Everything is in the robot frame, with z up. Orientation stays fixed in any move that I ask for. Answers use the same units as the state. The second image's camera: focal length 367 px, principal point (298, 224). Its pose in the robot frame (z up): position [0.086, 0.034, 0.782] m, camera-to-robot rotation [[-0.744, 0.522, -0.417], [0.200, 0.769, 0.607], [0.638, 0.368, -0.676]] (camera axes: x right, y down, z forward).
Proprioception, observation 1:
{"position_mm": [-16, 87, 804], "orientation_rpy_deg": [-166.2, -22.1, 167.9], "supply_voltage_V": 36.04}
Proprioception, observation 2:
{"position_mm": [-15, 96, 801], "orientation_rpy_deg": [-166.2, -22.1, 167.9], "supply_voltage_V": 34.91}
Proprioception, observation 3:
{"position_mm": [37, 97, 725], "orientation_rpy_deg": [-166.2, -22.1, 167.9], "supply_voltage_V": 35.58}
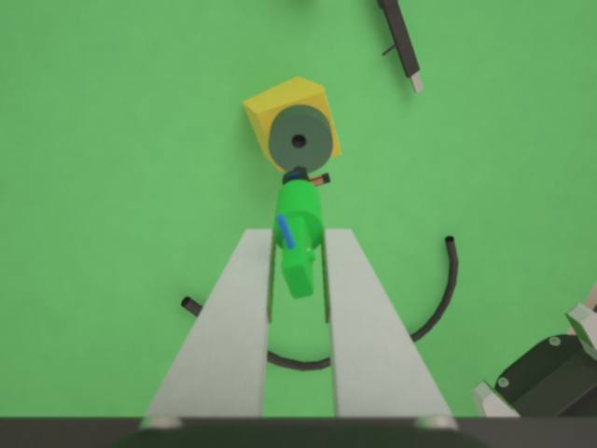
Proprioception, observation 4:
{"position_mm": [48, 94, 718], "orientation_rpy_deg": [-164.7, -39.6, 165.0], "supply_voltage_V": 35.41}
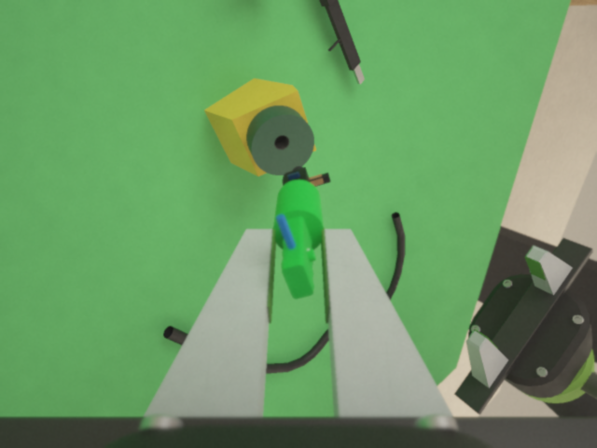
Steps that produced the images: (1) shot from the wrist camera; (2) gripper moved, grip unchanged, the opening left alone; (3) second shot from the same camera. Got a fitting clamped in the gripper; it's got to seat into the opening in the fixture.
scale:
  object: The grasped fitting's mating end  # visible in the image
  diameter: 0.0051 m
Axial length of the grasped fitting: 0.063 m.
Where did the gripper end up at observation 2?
[-15, 96, 801]

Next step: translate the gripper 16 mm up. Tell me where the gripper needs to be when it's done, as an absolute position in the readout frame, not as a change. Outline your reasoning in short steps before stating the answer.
Now at [48, 94, 718]
Move by [0, 0, 16]
x: 48 + 0 = 48
y: 94 + 0 = 94
z: 718 + 16 = 734
Answer: [48, 94, 734]
